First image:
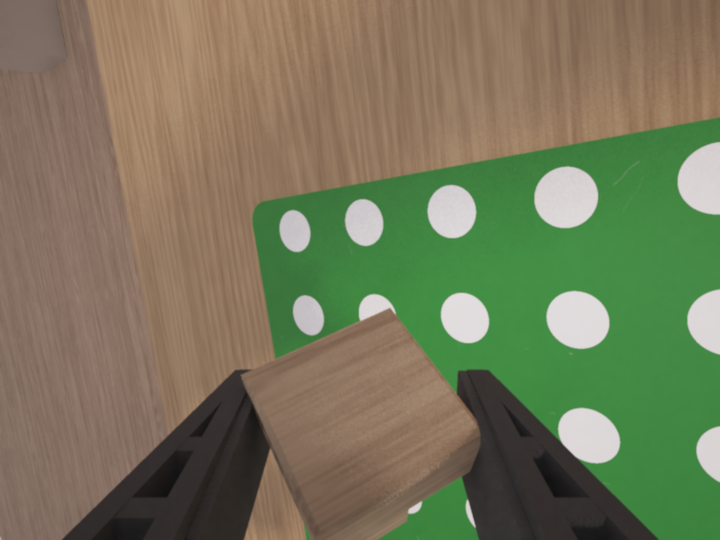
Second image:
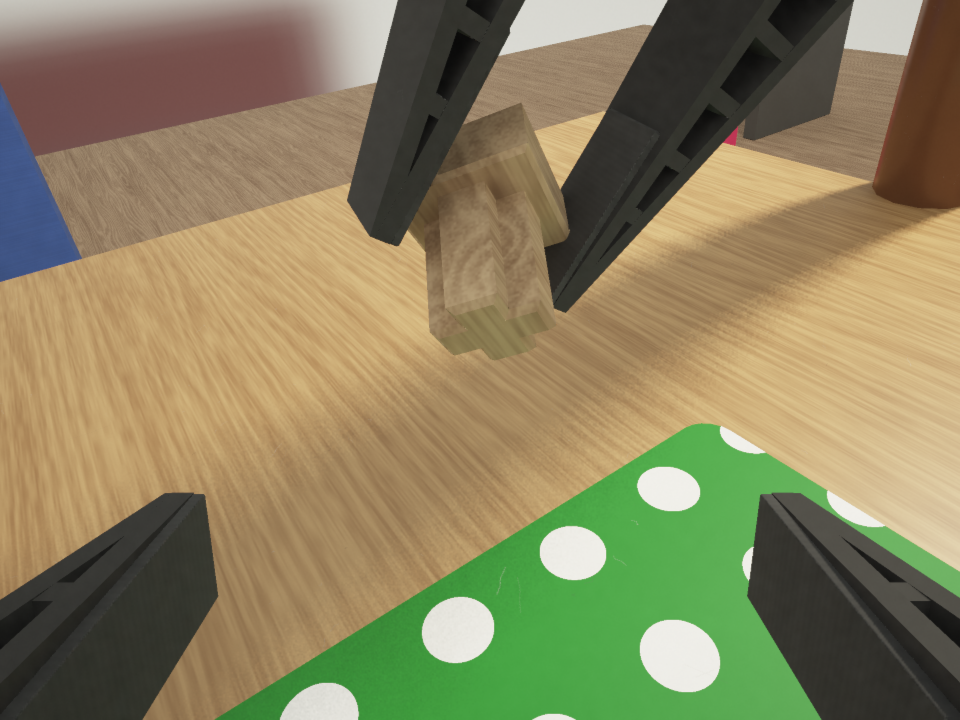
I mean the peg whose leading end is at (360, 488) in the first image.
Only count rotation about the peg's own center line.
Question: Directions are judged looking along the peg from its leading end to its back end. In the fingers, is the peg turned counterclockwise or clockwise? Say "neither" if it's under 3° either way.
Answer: clockwise
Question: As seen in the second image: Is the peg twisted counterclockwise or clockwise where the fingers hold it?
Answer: clockwise
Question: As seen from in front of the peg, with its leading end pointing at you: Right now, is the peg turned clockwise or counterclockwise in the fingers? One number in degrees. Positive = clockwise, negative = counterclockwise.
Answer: 29
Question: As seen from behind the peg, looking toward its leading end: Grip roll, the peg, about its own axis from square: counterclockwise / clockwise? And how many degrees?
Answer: counterclockwise, 29°
